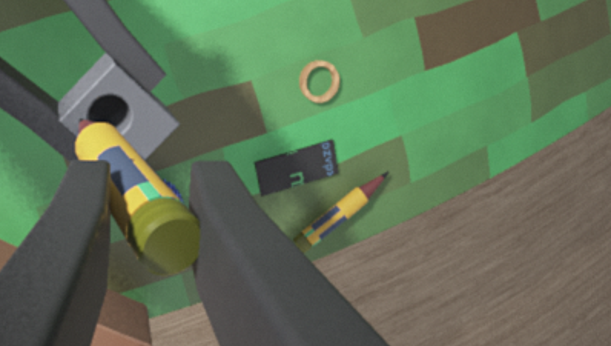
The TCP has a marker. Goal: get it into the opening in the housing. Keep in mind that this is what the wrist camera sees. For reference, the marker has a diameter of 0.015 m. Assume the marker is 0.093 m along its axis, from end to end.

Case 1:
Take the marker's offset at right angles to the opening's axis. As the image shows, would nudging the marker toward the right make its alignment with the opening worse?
No
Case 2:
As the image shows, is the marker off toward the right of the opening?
No
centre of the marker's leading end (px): [81, 120]
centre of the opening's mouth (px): [109, 116]
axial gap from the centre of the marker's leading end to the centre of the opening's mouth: 0.0011 m
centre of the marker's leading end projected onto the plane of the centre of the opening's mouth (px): [80, 119]
